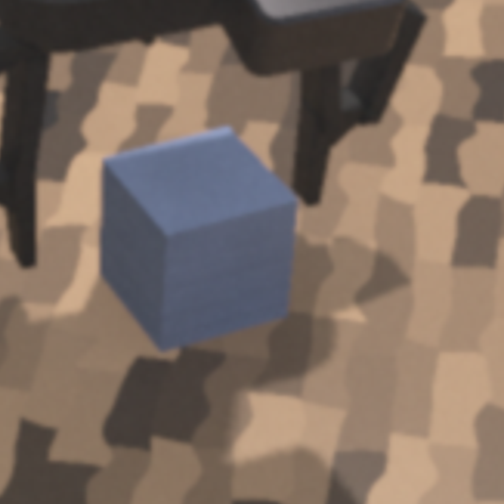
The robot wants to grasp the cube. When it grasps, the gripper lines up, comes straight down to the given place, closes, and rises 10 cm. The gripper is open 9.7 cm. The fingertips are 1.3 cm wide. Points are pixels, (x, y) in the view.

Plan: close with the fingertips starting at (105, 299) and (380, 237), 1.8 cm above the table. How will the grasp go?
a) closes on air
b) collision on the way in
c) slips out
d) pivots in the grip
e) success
e
